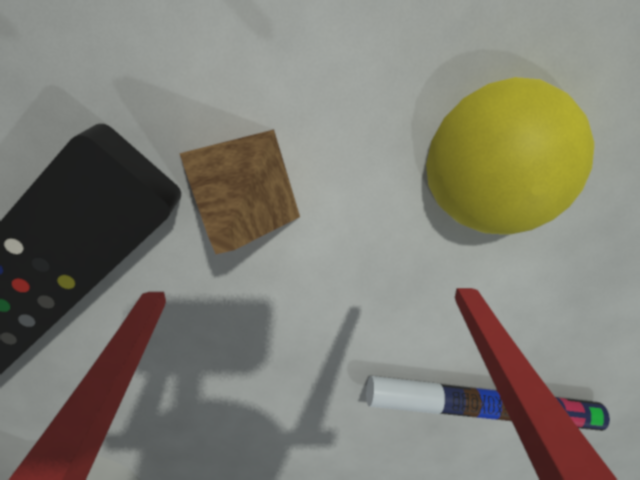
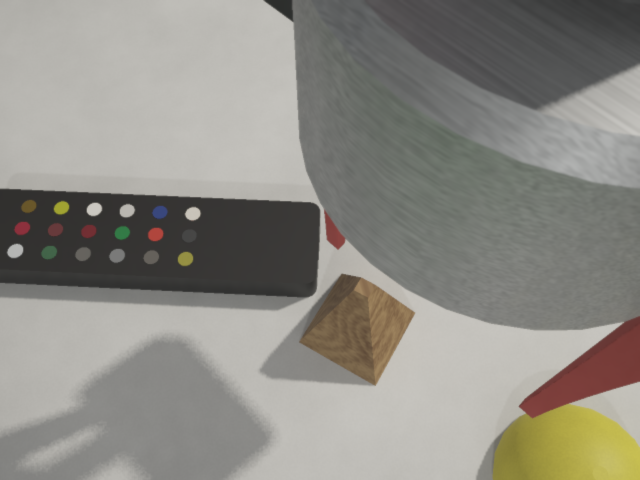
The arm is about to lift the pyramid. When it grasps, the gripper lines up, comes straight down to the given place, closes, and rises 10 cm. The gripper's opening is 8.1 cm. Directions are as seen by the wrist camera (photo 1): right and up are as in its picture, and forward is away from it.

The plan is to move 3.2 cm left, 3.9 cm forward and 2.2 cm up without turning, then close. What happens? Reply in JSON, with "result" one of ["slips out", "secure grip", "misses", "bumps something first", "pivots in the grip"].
{"result": "secure grip"}

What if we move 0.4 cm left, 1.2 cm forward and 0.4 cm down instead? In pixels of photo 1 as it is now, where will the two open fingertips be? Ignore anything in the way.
(167, 305) and (429, 302)

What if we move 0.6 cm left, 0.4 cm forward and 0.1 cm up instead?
(147, 291) and (429, 288)

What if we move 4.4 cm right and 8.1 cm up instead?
(323, 5) and (610, 6)

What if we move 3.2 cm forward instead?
(198, 284) and (426, 281)

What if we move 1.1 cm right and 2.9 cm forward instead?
(227, 285) and (458, 282)
